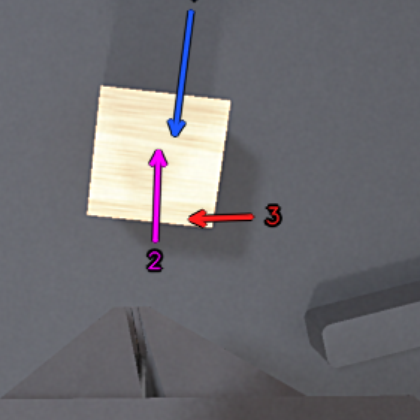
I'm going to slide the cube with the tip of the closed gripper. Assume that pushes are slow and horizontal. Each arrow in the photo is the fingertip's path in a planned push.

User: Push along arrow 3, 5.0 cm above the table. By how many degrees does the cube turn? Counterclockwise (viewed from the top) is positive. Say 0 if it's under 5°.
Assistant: -17
